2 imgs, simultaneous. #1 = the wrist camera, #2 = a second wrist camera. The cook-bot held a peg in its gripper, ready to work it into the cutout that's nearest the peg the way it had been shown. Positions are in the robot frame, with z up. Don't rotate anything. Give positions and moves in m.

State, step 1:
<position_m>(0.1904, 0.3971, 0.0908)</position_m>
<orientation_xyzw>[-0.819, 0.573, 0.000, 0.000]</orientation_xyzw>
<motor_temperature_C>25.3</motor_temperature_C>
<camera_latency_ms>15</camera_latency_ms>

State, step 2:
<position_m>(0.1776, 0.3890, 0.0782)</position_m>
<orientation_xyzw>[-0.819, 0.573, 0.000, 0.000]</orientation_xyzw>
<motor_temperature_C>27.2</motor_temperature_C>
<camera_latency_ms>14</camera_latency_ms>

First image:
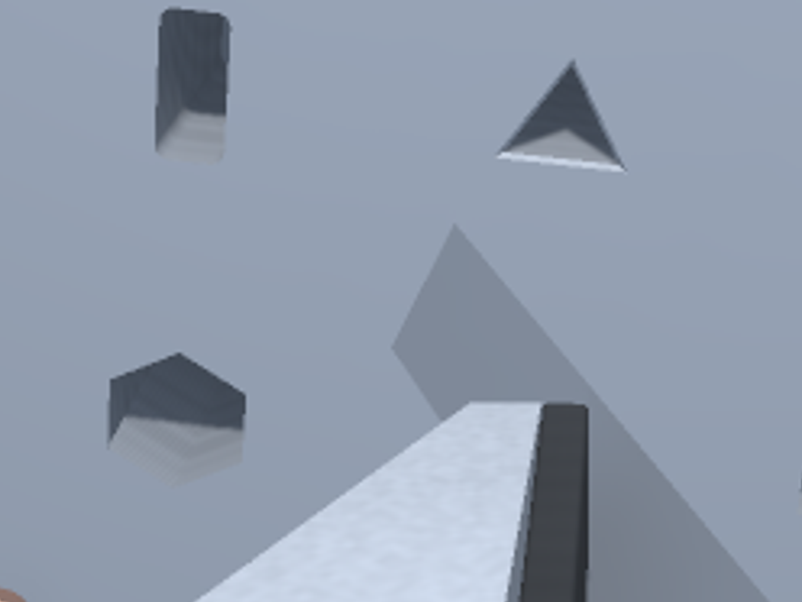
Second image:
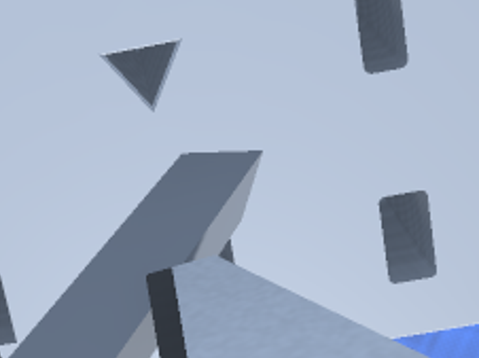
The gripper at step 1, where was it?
(0.1904, 0.3971, 0.0908)
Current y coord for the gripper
0.3890 m
